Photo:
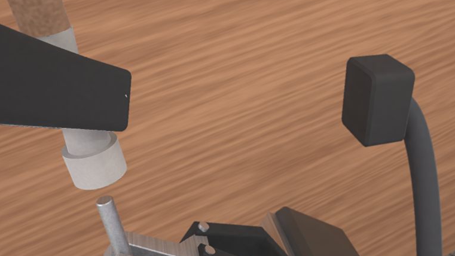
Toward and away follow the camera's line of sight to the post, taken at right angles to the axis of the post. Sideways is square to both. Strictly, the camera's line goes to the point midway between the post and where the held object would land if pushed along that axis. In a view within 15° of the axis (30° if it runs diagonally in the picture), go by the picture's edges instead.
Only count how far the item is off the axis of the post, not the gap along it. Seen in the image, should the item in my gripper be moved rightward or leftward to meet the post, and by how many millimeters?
Leftward, 1.6 mm
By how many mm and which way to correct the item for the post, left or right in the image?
1.6 mm left
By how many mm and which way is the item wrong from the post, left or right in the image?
1.6 mm right
